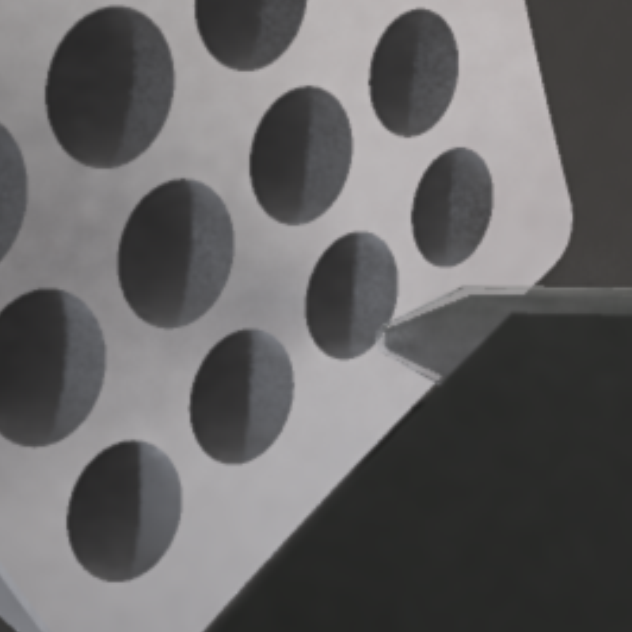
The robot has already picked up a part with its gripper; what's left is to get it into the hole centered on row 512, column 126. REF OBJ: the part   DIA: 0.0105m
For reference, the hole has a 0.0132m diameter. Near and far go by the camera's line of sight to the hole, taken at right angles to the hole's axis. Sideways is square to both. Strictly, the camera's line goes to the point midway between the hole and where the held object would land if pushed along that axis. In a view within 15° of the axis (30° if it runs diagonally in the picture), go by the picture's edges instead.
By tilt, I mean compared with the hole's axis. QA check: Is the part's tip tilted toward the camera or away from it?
The tip is tilted 10° toward the camera.
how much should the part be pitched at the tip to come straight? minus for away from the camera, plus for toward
-10°
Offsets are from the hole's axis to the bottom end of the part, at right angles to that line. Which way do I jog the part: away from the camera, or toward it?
toward
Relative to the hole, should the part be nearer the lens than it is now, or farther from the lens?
Nearer
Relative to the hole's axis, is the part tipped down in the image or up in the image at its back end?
up
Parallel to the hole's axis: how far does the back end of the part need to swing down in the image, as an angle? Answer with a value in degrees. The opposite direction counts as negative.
16
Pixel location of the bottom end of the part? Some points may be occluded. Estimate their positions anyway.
(382, 339)
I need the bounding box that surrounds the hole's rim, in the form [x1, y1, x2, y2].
[66, 440, 182, 581]
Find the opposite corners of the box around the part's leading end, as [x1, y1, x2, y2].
[375, 325, 389, 352]
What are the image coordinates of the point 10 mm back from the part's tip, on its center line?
(470, 341)
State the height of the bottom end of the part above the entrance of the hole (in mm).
6.8
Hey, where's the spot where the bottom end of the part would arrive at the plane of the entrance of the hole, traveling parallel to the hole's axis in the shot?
(338, 323)
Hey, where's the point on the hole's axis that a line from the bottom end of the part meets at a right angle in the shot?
(166, 538)
